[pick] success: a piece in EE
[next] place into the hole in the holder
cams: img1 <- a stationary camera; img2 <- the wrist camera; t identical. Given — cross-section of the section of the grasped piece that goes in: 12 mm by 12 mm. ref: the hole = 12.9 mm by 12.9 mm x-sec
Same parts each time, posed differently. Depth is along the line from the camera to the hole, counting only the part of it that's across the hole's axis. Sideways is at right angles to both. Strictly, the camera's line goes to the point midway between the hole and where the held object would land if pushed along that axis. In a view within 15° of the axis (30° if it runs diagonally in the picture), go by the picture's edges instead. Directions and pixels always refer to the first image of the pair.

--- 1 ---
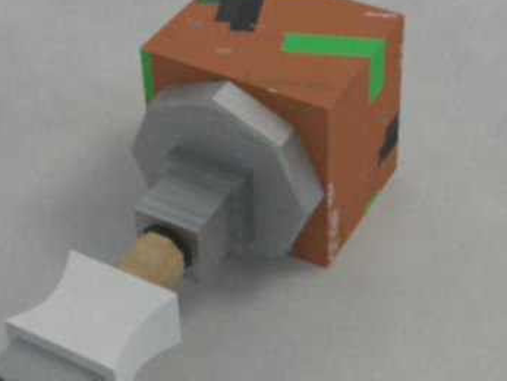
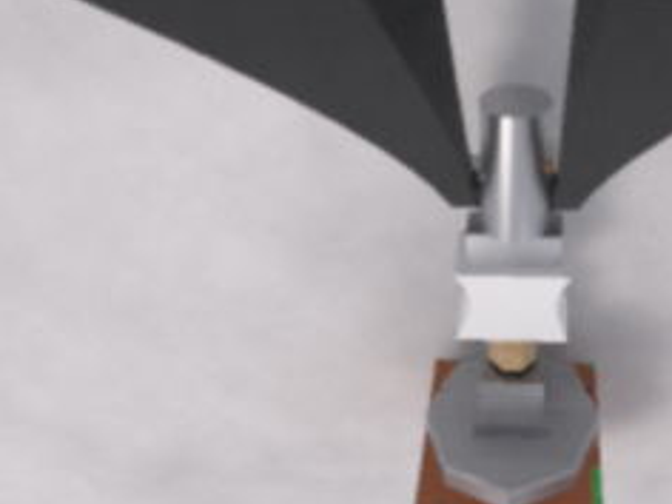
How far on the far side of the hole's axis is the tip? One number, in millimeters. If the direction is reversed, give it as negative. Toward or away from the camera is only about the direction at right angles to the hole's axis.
0
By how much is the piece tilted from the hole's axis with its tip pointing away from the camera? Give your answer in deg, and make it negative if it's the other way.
0
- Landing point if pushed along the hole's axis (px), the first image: [167, 247]
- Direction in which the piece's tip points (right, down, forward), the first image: [0.47, -0.51, 0.72]

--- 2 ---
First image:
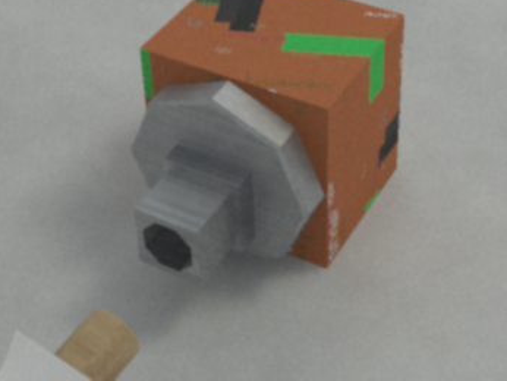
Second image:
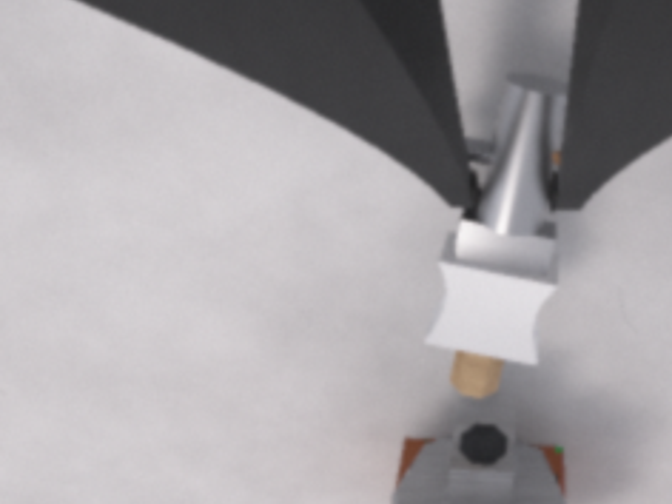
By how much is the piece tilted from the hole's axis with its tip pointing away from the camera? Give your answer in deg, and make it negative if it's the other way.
-13
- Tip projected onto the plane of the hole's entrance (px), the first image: [180, 253]
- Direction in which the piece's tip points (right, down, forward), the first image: [0.57, -0.61, 0.55]
